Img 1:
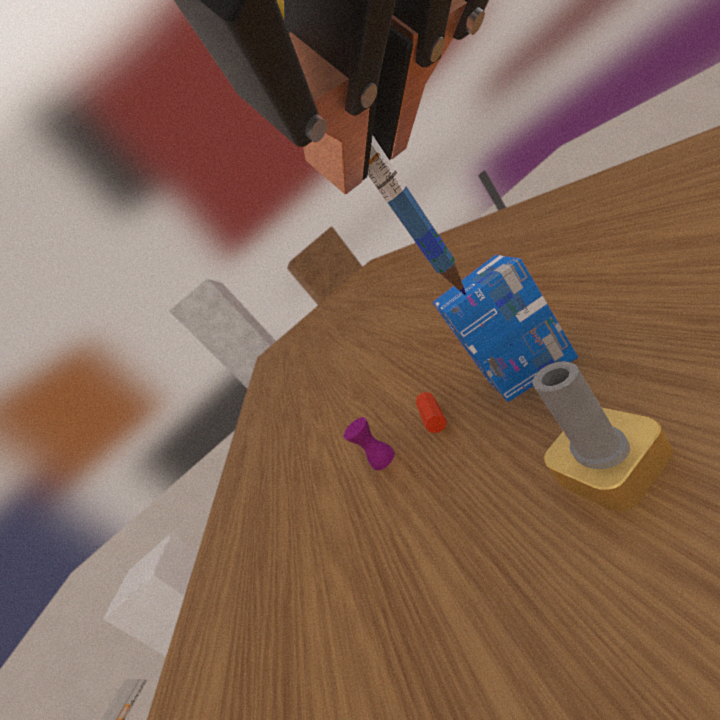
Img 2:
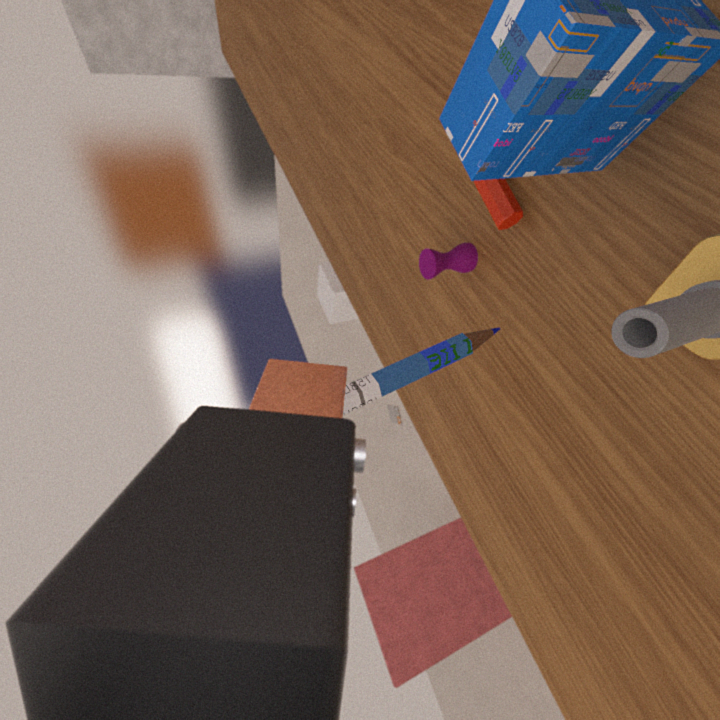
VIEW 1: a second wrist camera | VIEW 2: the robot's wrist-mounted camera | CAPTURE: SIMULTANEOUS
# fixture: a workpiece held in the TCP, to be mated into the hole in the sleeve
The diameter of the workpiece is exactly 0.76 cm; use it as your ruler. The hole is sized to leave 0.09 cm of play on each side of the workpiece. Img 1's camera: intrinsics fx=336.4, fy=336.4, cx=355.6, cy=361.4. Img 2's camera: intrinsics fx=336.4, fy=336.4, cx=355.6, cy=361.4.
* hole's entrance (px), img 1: [554, 375]
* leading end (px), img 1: [465, 294]
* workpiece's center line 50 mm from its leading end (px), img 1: [385, 178]
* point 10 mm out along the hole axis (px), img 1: [541, 355]
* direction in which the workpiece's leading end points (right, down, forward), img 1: [0.64, 0.65, 0.41]
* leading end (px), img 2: [499, 328]
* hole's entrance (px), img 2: [637, 333]
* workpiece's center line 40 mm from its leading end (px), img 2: [387, 380]
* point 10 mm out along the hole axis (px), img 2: [615, 340]
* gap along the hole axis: 40 mm
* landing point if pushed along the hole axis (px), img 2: [592, 304]
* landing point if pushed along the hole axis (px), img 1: [517, 372]
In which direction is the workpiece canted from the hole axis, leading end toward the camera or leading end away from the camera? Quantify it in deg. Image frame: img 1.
away, 8°
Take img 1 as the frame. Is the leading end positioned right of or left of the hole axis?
left
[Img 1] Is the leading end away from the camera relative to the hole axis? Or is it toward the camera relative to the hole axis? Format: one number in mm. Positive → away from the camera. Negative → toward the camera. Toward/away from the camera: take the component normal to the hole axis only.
13
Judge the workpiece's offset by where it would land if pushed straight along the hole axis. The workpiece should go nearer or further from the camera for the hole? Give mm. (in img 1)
Nearer, 13 mm.
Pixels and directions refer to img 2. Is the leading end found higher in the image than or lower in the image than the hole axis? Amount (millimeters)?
higher, 13 mm
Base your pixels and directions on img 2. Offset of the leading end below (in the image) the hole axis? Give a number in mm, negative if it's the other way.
-13
